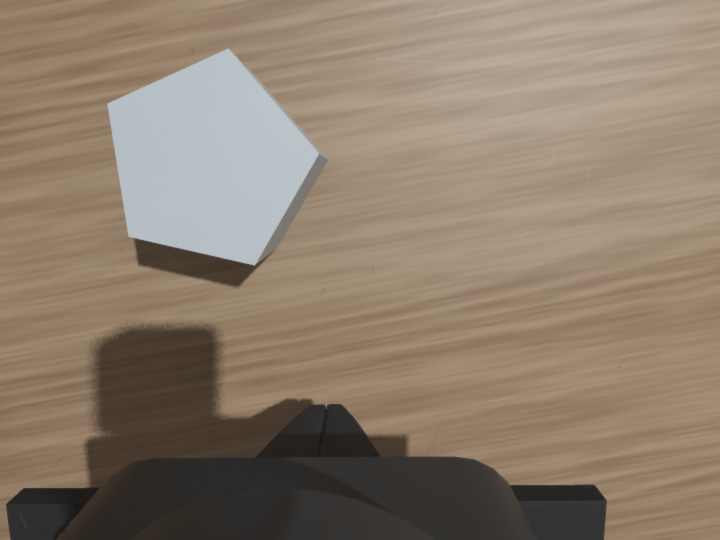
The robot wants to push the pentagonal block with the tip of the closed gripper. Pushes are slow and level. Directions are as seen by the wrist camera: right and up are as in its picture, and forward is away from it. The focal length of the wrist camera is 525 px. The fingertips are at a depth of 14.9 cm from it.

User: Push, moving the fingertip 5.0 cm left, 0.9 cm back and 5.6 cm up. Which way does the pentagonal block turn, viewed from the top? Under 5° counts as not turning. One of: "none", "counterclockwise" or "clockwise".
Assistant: clockwise
